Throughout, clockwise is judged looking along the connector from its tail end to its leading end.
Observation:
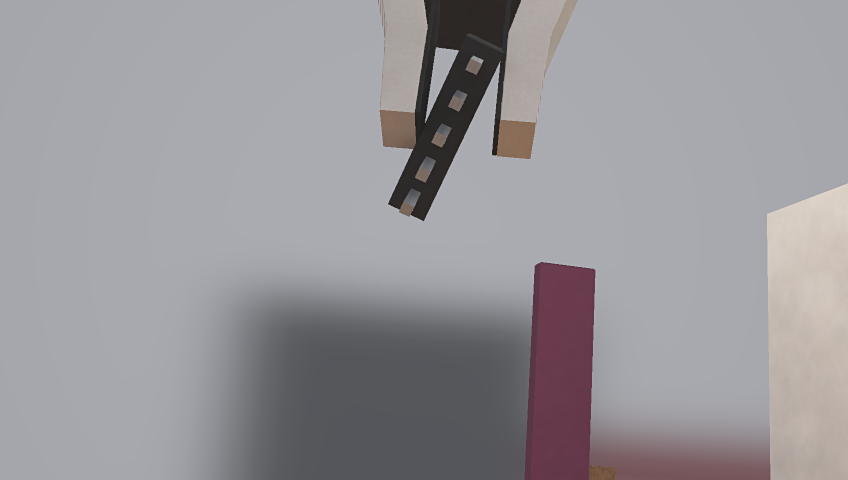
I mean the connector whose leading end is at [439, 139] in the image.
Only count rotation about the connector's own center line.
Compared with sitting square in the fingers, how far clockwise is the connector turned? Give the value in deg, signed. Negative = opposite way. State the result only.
-21
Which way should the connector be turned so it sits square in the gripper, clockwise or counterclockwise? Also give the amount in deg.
clockwise, 21 degrees
